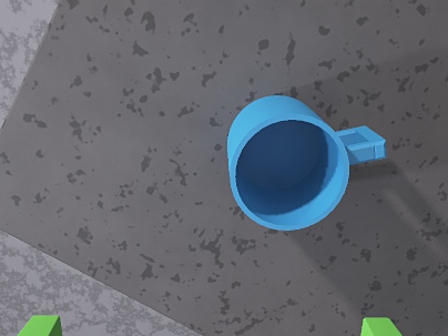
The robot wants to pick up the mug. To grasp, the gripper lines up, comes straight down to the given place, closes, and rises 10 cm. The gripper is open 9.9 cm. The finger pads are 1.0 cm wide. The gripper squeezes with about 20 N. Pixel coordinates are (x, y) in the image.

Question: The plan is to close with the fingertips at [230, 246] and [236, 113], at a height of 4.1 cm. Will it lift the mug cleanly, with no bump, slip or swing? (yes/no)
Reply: no
